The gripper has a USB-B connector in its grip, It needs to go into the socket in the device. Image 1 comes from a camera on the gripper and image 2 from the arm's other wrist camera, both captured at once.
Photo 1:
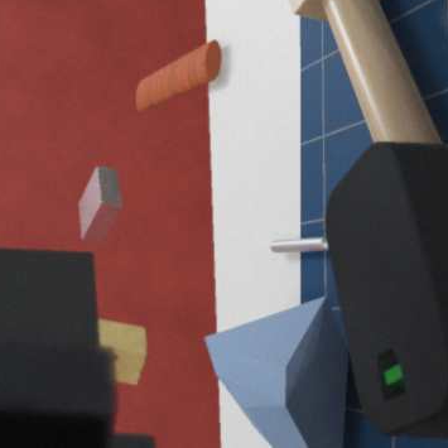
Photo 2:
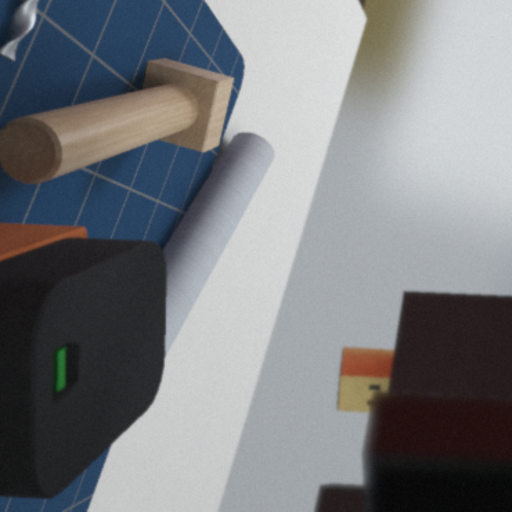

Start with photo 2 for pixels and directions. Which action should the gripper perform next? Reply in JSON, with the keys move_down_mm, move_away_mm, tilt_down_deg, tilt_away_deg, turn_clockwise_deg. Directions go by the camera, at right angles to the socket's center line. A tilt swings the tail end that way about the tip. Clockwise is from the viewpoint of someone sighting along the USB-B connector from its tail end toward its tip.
{"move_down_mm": 1.0, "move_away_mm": -1.4, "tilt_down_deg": 0, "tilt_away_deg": -8, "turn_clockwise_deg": 26}
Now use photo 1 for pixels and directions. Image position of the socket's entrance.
(389, 374)
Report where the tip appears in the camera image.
(142, 353)
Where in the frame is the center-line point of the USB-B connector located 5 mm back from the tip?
(114, 348)
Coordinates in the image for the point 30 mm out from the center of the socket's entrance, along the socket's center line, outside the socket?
(220, 366)
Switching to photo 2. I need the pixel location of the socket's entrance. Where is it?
(66, 369)
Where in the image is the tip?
(339, 375)
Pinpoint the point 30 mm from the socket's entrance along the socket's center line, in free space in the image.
(252, 378)
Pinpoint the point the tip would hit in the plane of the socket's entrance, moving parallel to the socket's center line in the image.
(71, 363)
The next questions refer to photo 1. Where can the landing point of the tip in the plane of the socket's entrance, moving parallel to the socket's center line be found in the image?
(386, 365)
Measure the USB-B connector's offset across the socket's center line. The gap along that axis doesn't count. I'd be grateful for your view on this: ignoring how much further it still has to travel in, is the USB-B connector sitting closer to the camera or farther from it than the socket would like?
farther
